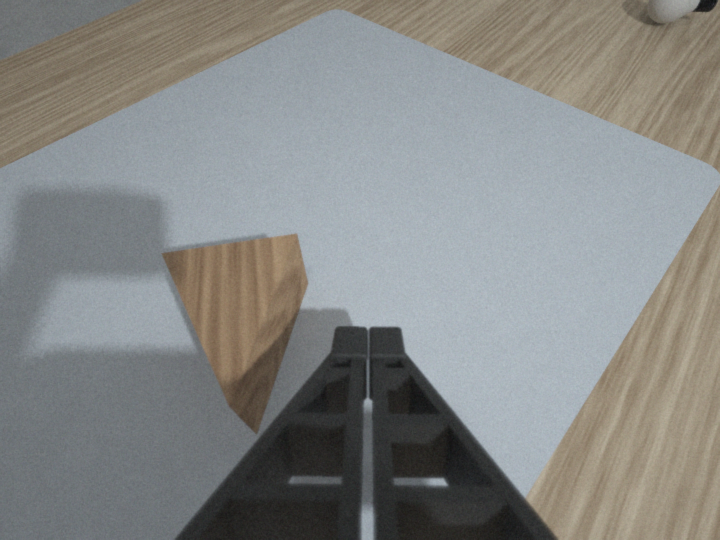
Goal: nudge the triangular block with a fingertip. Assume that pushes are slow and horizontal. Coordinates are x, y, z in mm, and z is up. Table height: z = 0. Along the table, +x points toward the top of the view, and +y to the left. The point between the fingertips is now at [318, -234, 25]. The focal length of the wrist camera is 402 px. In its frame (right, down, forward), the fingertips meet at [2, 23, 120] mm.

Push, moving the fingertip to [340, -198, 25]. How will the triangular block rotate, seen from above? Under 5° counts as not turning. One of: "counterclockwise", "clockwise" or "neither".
counterclockwise

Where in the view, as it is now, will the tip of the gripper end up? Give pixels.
[256, 287]

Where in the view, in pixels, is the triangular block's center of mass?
[242, 313]
